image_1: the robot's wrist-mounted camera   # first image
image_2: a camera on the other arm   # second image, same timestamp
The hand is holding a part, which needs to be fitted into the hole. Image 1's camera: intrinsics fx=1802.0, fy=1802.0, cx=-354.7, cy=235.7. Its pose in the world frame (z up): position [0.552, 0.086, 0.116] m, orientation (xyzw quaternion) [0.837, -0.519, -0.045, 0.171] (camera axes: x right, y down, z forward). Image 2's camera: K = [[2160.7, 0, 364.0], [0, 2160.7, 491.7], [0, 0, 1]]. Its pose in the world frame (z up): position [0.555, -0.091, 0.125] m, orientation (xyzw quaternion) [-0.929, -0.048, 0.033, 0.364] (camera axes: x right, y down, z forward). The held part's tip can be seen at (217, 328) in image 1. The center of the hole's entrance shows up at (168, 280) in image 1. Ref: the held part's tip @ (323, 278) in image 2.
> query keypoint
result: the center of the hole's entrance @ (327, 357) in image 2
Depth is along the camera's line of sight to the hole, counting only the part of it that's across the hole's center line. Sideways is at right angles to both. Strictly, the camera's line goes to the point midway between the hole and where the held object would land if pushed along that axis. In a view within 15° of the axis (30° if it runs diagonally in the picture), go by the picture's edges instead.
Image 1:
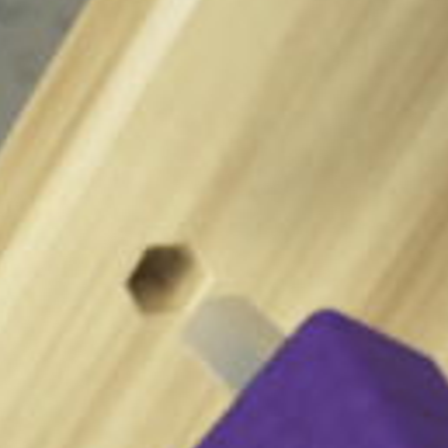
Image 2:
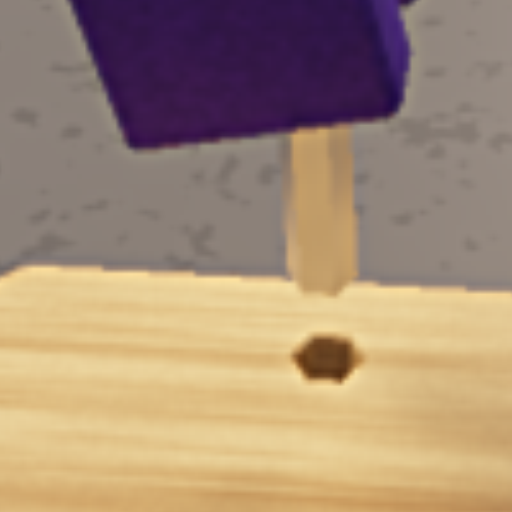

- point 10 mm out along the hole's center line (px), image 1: (231, 340)
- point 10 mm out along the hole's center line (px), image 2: (322, 258)
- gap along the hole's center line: 8.0 mm
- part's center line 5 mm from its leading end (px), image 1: (251, 361)
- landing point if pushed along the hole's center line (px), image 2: (327, 357)
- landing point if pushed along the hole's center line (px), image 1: (167, 281)
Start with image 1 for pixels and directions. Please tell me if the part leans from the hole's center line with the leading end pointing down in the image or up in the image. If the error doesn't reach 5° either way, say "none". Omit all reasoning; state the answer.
none
